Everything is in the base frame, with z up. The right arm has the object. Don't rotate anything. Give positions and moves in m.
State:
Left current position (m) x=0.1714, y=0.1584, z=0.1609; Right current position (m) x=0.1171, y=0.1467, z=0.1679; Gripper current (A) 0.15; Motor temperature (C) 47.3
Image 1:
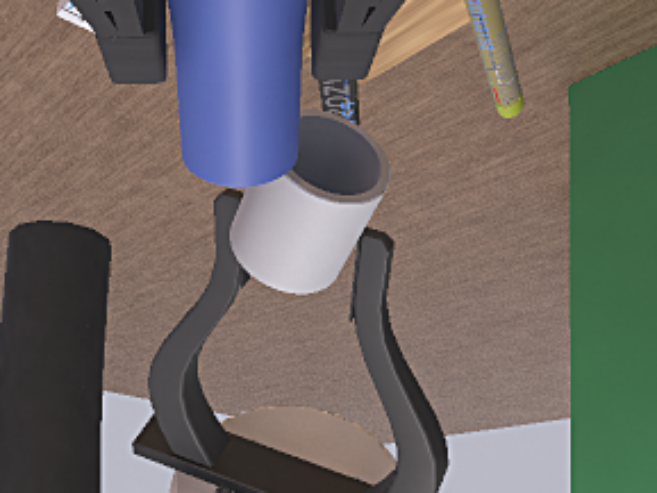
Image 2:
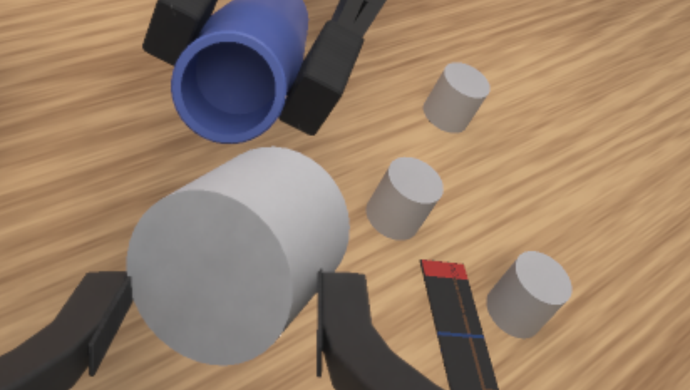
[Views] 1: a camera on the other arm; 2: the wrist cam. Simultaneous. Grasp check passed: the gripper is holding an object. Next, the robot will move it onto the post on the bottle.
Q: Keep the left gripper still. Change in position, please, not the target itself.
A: x=0.0000, y=0.0000, z=0.0000
